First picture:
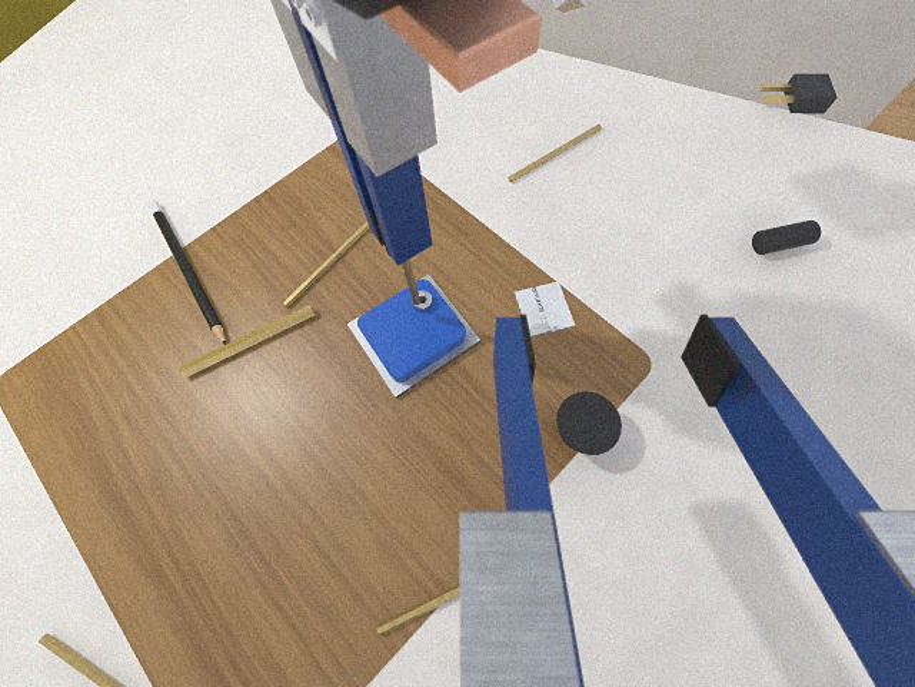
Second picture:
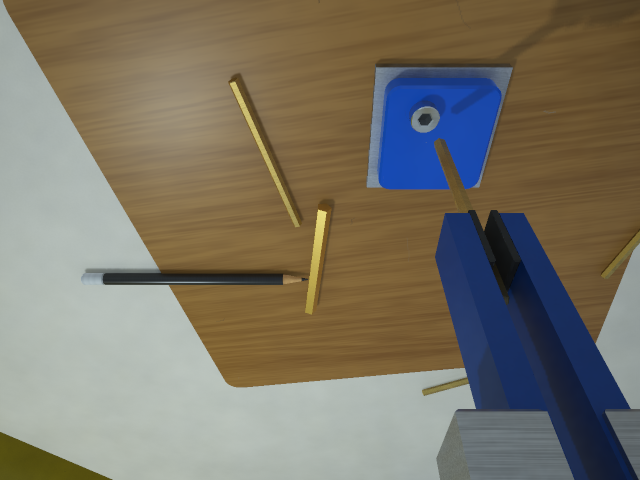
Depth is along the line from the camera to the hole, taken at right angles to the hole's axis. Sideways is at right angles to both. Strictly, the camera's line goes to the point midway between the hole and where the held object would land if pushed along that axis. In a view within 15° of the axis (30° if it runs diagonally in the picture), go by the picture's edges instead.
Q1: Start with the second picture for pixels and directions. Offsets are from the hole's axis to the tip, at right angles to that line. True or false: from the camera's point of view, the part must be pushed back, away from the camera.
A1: False

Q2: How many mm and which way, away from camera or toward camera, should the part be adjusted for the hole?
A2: 7 mm toward the camera.

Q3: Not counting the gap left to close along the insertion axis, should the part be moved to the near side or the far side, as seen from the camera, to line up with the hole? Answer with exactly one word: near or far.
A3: near

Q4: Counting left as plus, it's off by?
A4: -2 mm

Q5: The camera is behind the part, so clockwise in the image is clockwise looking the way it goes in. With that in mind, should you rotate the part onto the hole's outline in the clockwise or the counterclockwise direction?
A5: Rotate it in the counterclockwise direction.
